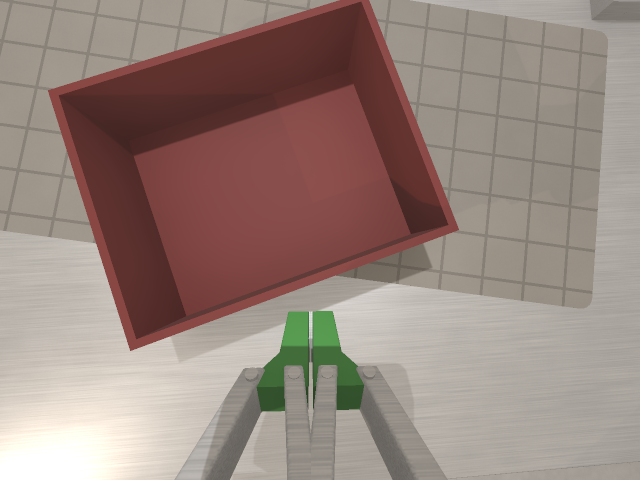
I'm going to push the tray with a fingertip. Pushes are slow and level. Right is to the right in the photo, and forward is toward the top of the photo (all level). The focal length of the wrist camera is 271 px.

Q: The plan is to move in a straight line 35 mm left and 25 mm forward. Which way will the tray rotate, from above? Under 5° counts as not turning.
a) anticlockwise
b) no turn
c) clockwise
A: c

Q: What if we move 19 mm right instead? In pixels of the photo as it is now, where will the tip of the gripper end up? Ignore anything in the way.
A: (351, 323)

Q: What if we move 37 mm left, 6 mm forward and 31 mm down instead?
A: (248, 301)

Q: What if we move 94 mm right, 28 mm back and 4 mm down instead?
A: (499, 377)

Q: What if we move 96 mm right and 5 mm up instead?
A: (515, 324)

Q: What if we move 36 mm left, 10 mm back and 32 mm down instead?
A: (249, 328)

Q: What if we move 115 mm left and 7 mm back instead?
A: (61, 341)

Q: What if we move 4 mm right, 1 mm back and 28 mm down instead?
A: (317, 313)

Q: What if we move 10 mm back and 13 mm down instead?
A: (310, 337)
